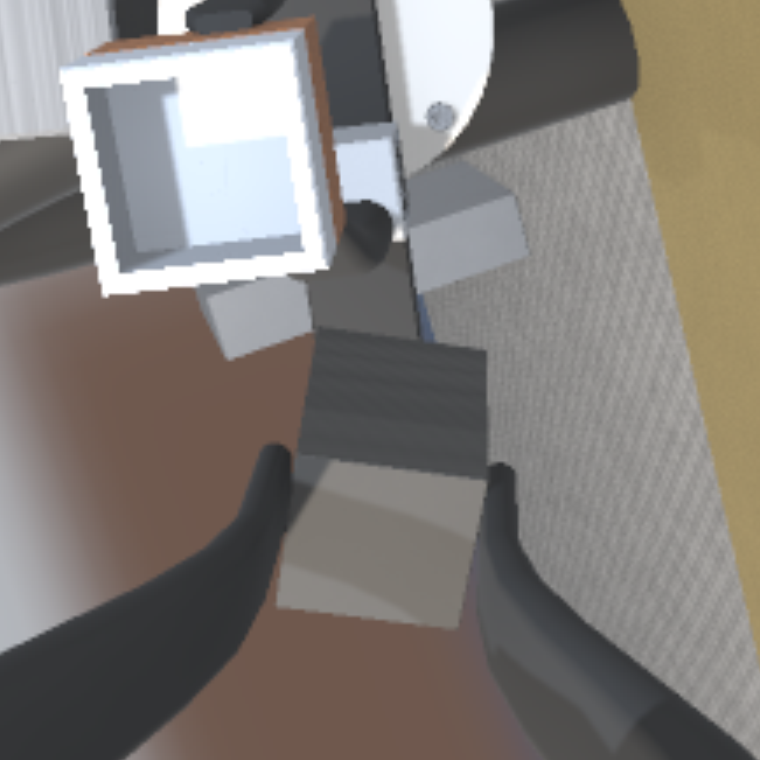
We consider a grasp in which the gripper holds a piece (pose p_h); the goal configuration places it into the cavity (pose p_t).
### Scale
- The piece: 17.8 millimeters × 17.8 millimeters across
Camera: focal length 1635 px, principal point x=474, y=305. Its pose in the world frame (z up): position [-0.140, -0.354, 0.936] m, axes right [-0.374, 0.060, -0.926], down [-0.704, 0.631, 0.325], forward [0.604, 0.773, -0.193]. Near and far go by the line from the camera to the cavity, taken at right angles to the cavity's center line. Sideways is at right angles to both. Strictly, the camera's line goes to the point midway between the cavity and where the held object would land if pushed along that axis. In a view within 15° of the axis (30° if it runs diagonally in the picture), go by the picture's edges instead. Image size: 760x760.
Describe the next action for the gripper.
Tilt the piece's tail end 5 degrees to the left and 11 degrees toward the viewer, pivoting on its leading end. Twist it 16 degrees anticlockwise, as seen from its tail end. Shift the piece 28.3 mm to the left and 15.5 mm toward the viewer. Then push it straight in.

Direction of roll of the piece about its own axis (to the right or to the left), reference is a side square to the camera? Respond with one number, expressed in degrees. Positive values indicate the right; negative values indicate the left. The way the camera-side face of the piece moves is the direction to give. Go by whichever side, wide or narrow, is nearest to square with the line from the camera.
+4

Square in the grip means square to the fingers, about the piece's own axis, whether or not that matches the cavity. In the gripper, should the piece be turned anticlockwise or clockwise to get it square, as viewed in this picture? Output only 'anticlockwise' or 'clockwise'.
anticlockwise

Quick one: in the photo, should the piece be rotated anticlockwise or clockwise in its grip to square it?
It should be rotated anticlockwise in its grip.

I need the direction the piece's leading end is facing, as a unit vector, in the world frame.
[0.87, 0.38, -0.32]

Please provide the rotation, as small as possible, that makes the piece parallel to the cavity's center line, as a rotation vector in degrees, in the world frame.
[4, 0, 11]

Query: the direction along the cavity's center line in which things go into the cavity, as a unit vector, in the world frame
[0.77, 0.57, -0.28]

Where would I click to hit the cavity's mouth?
x=195, y=171

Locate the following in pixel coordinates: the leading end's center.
x=390, y=408

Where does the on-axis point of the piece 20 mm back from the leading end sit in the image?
x=381, y=519

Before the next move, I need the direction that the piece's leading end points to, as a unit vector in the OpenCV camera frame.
[0.00, -0.48, 0.88]

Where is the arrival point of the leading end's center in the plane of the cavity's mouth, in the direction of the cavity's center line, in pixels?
x=392, y=401

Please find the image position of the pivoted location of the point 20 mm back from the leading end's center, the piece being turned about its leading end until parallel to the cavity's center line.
x=379, y=480
